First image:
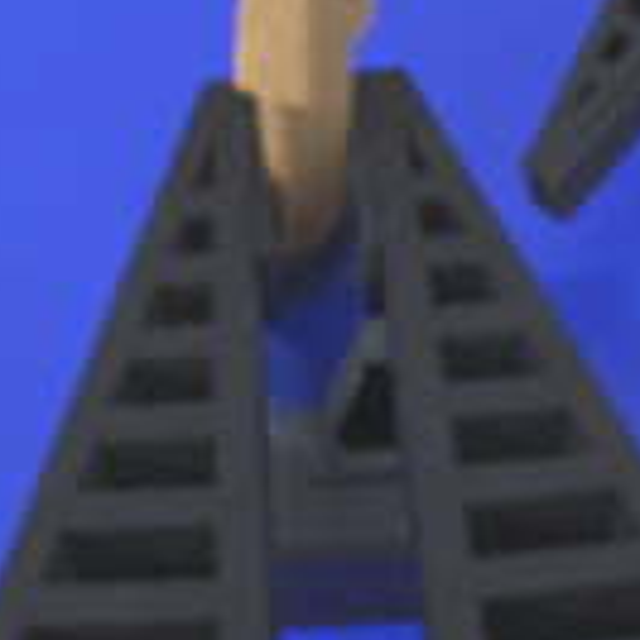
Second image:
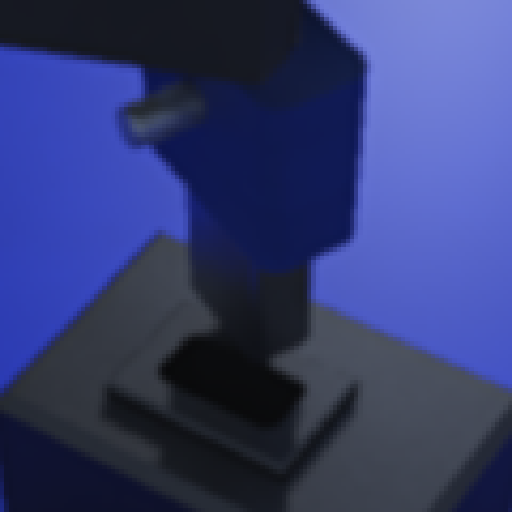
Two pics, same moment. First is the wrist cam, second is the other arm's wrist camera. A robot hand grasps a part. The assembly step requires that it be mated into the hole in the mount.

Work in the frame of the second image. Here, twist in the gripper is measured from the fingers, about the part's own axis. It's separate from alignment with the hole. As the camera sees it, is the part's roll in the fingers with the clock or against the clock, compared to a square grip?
with the clock
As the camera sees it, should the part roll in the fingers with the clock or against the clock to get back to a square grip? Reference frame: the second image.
against the clock
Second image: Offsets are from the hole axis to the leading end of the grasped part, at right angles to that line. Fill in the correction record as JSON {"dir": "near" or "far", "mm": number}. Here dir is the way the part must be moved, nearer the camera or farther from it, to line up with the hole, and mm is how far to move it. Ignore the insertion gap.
{"dir": "near", "mm": 5.7}
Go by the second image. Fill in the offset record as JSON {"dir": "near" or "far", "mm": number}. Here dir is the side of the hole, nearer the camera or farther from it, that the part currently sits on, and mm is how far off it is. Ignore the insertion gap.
{"dir": "far", "mm": 5.7}
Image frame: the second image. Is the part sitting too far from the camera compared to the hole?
Yes
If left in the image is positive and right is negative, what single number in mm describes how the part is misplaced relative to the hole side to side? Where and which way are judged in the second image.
-1.5 mm
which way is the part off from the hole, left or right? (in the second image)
right
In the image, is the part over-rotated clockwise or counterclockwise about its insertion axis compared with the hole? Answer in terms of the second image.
clockwise
